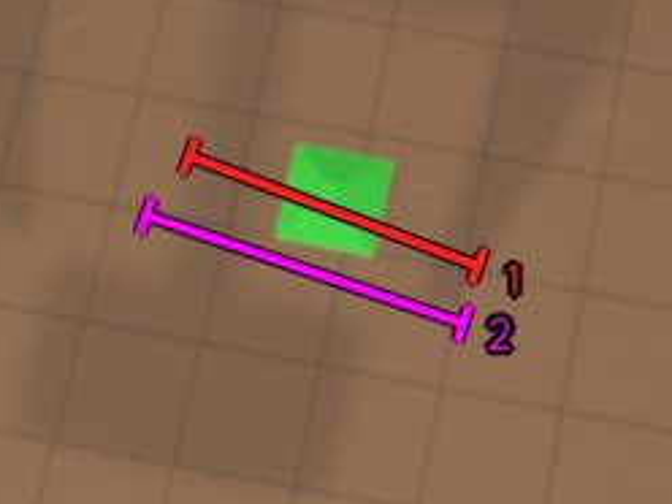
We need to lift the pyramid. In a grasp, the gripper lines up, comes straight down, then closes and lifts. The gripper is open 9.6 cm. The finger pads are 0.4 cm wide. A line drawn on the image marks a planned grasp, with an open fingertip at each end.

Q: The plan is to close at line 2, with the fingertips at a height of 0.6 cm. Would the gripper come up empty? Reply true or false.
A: true
